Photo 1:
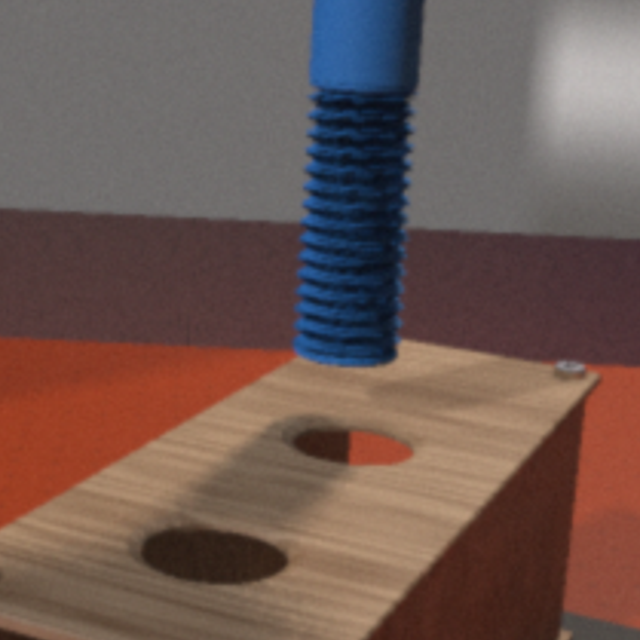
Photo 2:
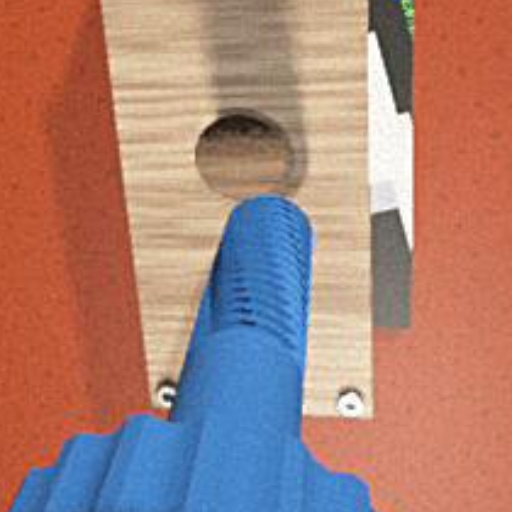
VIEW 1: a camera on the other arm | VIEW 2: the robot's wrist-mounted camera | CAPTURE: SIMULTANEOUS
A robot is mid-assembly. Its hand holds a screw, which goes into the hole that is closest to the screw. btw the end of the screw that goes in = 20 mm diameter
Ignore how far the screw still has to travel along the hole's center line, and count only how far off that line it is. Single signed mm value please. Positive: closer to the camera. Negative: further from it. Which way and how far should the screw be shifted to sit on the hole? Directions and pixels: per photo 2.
9.8
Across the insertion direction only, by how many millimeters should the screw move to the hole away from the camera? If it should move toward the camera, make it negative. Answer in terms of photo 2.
-9.8 mm
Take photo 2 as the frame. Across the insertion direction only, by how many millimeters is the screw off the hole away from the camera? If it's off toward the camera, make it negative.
+9.8 mm
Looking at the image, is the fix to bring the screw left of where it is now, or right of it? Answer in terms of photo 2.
The fix is to bring it left.
